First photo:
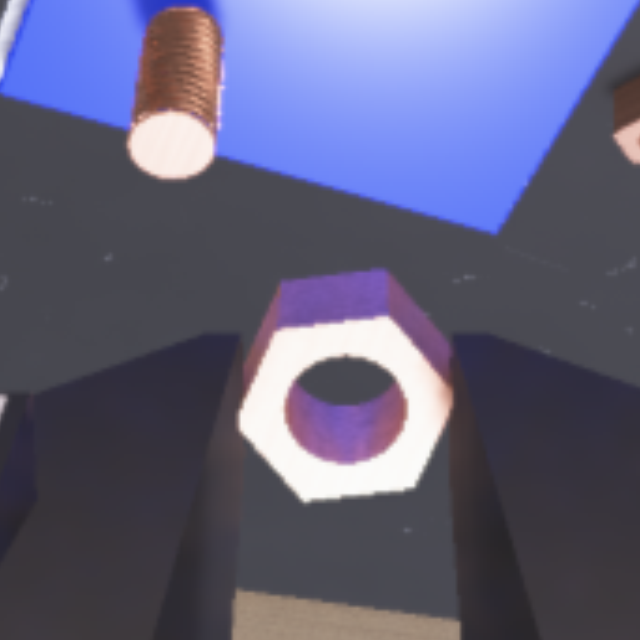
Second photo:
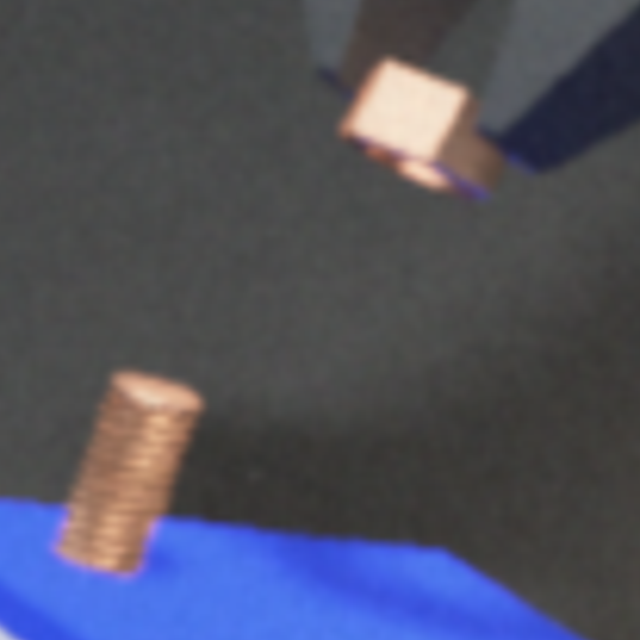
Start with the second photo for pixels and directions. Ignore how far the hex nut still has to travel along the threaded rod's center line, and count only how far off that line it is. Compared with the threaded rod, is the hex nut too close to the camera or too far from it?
Too close

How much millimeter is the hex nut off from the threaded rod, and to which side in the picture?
13.8 mm to the right

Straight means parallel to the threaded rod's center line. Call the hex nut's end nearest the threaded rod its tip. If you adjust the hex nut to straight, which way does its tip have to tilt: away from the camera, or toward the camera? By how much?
Away from the camera, 16 degrees

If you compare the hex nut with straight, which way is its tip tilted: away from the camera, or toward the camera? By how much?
Toward the camera, 16 degrees

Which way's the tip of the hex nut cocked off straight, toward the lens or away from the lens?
Toward

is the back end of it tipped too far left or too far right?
right

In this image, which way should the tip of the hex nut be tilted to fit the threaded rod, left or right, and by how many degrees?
Right, 8 degrees
